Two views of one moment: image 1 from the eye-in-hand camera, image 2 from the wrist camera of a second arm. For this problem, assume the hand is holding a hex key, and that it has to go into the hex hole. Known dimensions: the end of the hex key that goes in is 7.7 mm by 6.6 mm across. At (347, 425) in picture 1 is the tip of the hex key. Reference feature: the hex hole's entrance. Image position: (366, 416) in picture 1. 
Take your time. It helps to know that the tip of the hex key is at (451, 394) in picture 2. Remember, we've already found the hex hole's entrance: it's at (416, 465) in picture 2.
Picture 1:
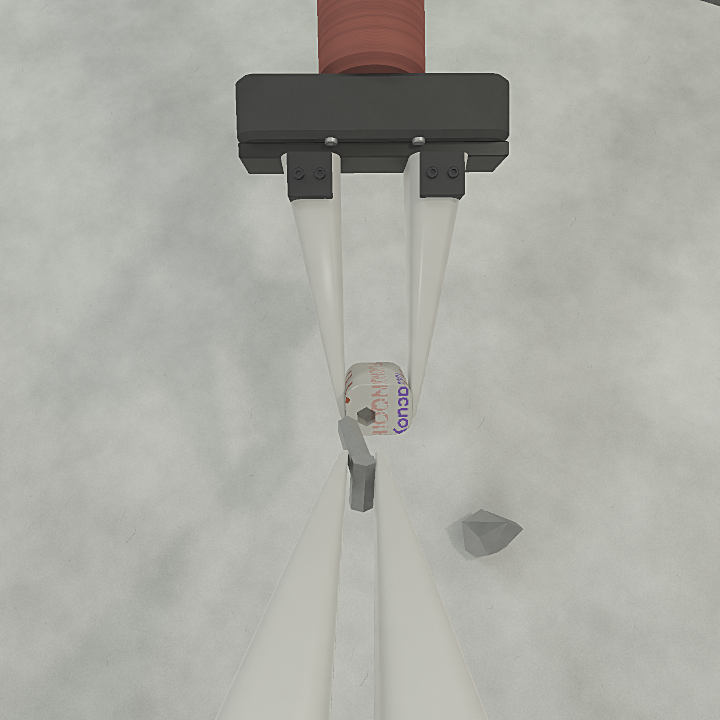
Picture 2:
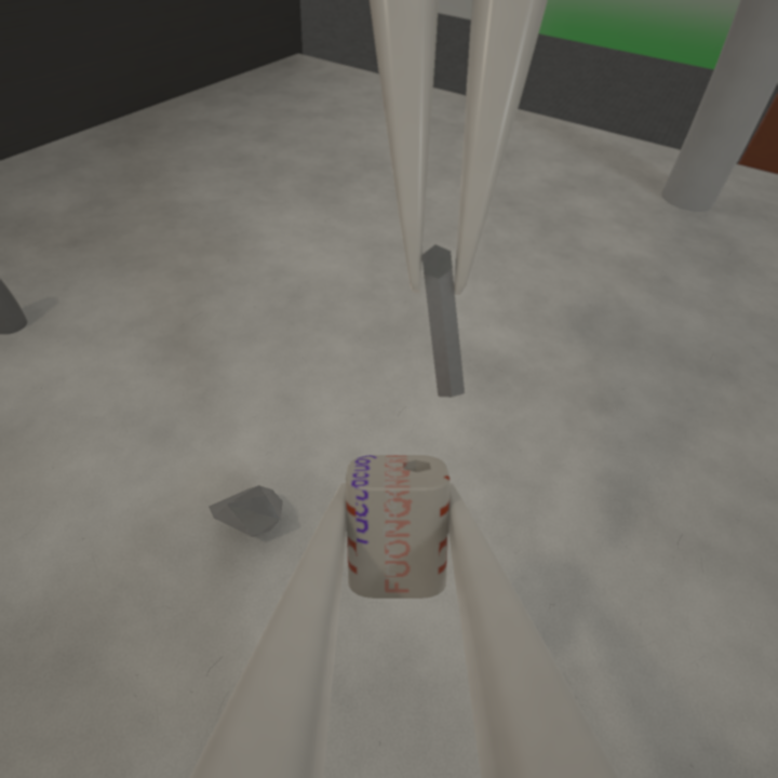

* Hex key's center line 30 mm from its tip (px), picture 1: (361, 467)
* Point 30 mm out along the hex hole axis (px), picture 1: (370, 450)
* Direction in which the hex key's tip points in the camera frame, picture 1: [-0.17, -0.29, 0.94]
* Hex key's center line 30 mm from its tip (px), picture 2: (437, 271)
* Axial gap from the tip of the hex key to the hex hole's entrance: 22.0 mm
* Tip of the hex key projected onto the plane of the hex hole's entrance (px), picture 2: (448, 475)
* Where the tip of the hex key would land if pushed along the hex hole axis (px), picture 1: (346, 403)
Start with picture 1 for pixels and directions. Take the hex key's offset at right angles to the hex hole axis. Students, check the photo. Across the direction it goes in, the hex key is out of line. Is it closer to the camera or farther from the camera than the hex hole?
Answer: Closer
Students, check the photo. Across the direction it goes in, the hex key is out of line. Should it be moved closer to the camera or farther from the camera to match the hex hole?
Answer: Farther
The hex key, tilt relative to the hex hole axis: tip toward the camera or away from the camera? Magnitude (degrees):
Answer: Toward, 2 degrees
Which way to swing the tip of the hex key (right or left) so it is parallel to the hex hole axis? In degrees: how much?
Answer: Right, 7 degrees
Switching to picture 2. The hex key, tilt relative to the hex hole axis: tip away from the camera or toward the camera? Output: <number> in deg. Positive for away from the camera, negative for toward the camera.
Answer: -1
